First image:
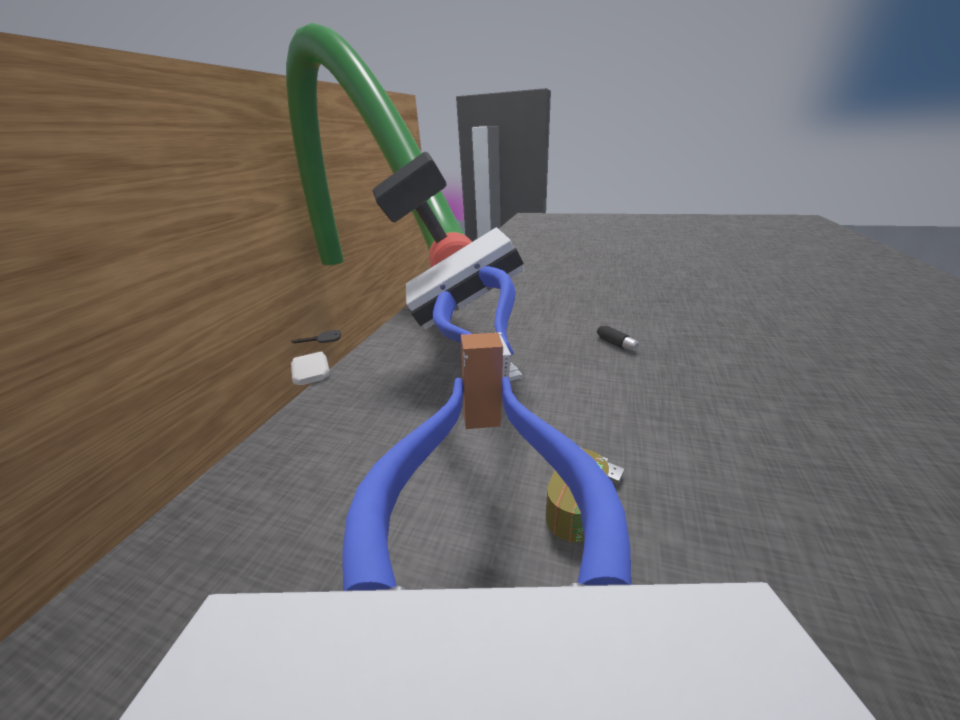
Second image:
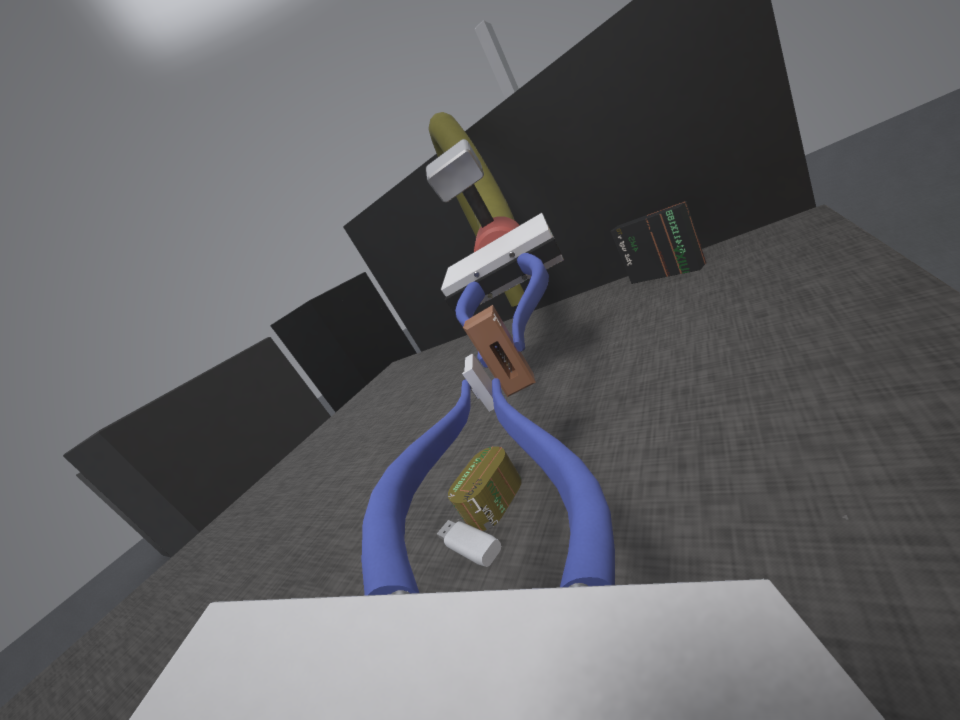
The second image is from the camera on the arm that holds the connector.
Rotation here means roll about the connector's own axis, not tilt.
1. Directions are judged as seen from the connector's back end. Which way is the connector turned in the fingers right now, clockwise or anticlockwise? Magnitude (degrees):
anticlockwise, 30°
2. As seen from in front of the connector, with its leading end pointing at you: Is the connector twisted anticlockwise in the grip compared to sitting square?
no
